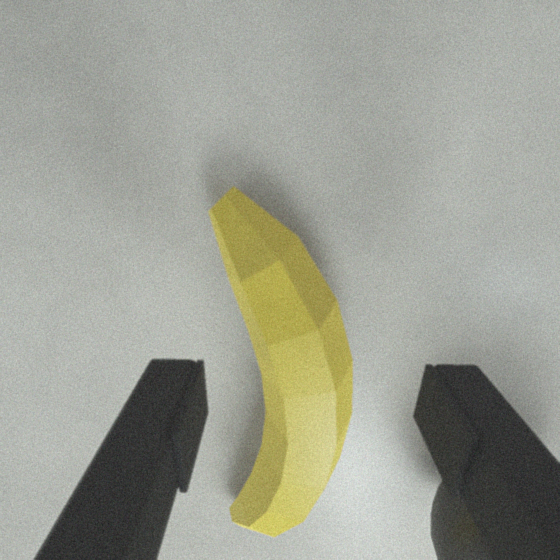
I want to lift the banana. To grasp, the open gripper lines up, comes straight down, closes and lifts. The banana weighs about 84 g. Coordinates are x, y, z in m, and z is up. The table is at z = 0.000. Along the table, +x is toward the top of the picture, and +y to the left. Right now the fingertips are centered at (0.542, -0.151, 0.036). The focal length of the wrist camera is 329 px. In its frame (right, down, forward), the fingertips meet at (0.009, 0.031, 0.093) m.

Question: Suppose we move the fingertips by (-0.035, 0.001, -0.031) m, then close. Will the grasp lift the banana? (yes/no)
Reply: yes

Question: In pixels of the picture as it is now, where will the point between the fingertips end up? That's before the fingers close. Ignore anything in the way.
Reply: (301, 400)

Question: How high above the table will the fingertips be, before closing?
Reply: 0.005 m
